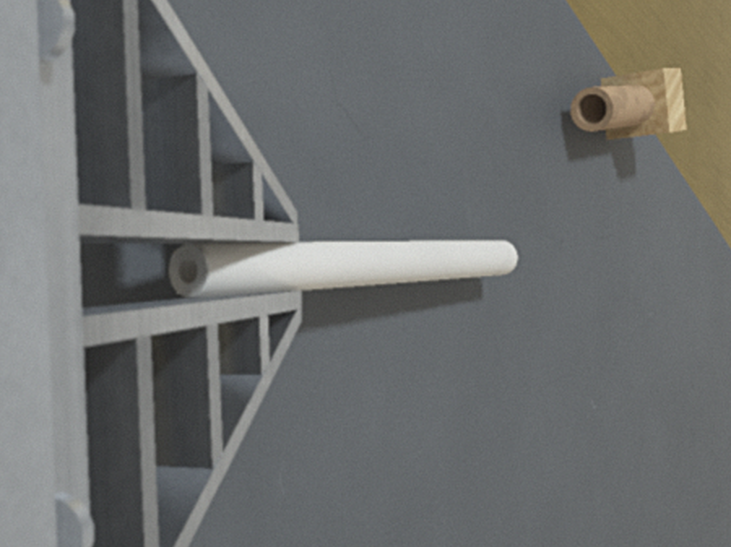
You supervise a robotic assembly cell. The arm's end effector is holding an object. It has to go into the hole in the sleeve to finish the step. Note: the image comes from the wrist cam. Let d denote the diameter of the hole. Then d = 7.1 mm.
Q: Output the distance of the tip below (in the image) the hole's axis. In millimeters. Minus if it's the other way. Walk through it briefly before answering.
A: Tip at (501,257), hole at (591,109)
Gap along the axis ≈ 49.2 mm
Pushed straight in, it lands at (596,224)
Its miss has a component of 113.7 px toward the bottom of the picture
Scale that way ≈ 4.31 px/mm
Offset = 113.7 / 4.31 = 26.4 mm
So: 26.4
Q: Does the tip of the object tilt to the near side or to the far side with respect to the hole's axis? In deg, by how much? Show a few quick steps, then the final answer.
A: Tip at (501,257)
50 mm back along its center line: (363,263)
If it were straight, that would be at (354,308)
The difference has a component of 16.5 px to the near side
At about 5.28 px/mm, that's 16.5 / 5.28 = 3.1 mm
Its rear end leans asin(3.1 / 50) = 4° that way, so its tip points to the far side
So: Far side, 4°
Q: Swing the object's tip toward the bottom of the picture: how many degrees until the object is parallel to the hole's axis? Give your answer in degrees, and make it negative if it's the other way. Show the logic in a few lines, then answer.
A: Tip at (501,257)
50 mm back along its center line: (363,263)
If it were straight, that would be at (354,308)
The difference has a component of 42.7 px toward the top of the picture
At about 6.51 px/mm, that's 42.7 / 6.51 = 6.6 mm
Its rear end leans asin(6.6 / 50) = 8° that way, so its tip points toward the bottom of the picture
So: -8
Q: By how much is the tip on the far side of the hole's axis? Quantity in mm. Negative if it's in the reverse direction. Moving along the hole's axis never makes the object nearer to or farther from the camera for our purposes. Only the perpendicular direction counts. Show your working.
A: Tip at (501,257), hole at (591,109)
Gap along the axis ≈ 49.2 mm
Pushed straight in, it lands at (596,224)
Its miss has a component of 20.2 px to the far side
Scale that way ≈ 4.22 px/mm
Offset = 20.2 / 4.22 = 4.8 mm
So: 4.8
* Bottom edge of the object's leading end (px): (503,274)
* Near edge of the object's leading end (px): (516,255)
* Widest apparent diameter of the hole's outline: 31 px
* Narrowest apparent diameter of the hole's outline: 30 px
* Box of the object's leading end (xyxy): [485, 240, 517, 274]
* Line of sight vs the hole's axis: 21°
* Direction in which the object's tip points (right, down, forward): [0.60, -0.01, 0.80]
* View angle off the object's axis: 24°
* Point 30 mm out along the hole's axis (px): (536,114)
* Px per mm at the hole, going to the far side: 4.3
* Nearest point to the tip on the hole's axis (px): (493,118)
